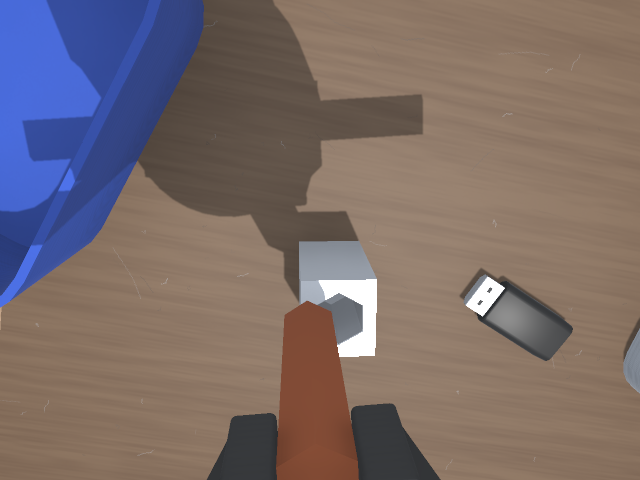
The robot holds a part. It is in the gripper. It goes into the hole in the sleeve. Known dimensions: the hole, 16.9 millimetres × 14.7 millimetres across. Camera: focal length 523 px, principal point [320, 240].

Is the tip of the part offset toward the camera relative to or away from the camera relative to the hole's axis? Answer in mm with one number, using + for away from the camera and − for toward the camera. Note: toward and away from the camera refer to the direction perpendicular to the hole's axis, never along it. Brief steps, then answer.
Tip at [308, 325], hole at [338, 319]
Gap along the axis ≈ 9.0 mm
Pushed straight in, it lands at [307, 313]
Its miss has a component of 10.3 px toward the camera
Scale that way ≈ 3.02 px/mm
Offset = 10.3 / 3.02 = 3.4 mm
Final answer: -3.4
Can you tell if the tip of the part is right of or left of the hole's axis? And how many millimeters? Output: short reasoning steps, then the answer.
Tip at [308, 325], hole at [338, 319]
Gap along the axis ≈ 9.0 mm
Pushed straight in, it lands at [307, 313]
Its miss has a component of 29.7 px left
Scale that way ≈ 3.27 px/mm
Offset = 29.7 / 3.27 = 9.1 mm
Final answer: left, 9.1 mm
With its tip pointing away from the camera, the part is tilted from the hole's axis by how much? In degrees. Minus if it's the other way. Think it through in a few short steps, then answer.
If it were straight, the part would be seen about 25° from end-on
It's seen about 23° from end-on
Its tail end leans 25 - 23 = 2° toward the camera, so its tip points away from the camera
Final answer: 2
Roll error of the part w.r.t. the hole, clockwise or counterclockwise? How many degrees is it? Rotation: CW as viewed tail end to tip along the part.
counterclockwise, 3°
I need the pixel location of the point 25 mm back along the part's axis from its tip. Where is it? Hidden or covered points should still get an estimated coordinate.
[311, 367]
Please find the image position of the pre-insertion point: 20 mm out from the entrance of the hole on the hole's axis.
[345, 349]
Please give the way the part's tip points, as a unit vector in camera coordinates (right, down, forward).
[-0.04, -0.24, 0.97]
